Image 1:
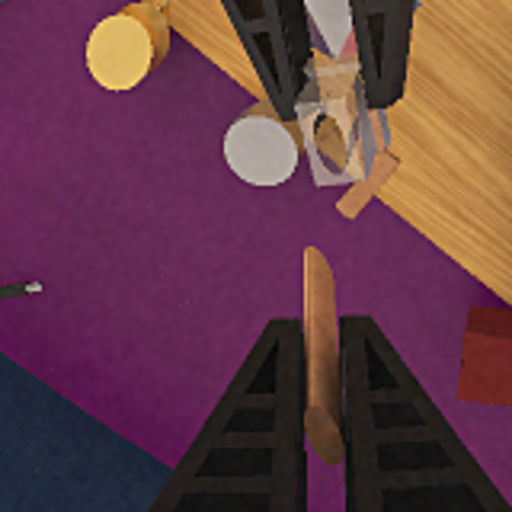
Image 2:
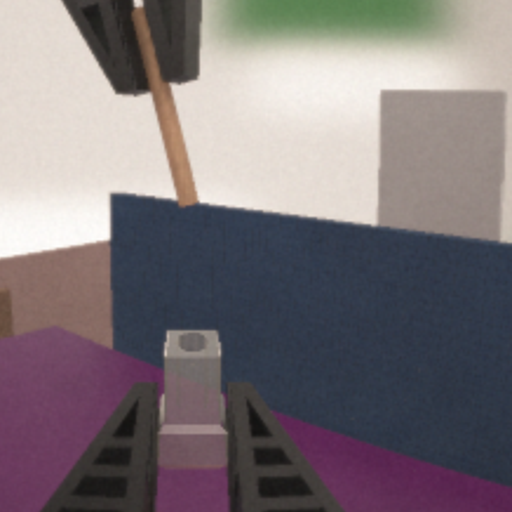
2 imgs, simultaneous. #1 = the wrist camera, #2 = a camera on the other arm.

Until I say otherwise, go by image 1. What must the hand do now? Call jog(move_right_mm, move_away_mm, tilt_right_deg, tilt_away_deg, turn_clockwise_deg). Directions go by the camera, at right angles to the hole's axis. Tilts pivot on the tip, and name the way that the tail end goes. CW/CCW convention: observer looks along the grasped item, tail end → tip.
jog(-7.3, -10.0, -12, 8, 3)
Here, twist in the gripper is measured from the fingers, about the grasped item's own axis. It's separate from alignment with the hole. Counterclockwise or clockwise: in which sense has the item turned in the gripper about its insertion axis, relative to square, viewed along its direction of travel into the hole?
Counterclockwise
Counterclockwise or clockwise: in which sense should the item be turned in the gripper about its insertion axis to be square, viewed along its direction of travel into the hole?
Clockwise
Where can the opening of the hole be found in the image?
(330, 144)
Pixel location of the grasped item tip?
(319, 274)
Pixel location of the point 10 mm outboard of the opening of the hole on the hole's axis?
(319, 168)
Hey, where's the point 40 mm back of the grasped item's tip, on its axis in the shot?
(323, 424)
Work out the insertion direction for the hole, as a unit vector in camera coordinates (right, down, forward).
[0.25, -0.37, 0.90]
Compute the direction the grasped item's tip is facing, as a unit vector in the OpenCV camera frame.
[0.01, -0.32, 0.95]
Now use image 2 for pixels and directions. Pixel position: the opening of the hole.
(192, 341)
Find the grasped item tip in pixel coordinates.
(188, 203)
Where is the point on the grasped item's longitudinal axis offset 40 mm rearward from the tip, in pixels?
(144, 22)
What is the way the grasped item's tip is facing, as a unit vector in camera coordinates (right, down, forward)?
[0.24, 0.97, 0.07]
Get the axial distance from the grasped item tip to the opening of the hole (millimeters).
27.0 mm
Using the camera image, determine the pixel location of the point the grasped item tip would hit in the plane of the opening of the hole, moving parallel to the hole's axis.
(189, 325)
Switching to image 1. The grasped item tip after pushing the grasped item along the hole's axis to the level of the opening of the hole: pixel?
(347, 198)
